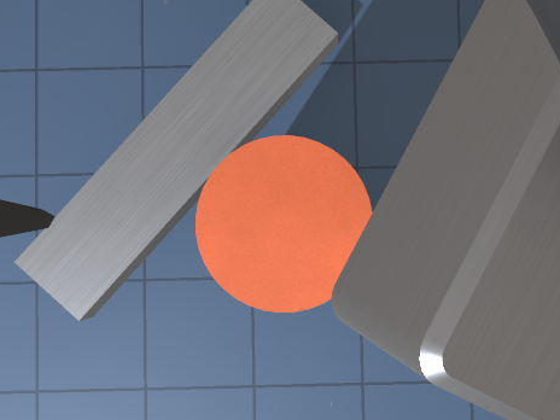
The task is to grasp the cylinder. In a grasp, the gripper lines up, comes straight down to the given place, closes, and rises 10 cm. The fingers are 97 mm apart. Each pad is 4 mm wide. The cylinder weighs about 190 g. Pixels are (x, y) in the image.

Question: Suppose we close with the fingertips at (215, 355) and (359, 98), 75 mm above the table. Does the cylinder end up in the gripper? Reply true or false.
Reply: true
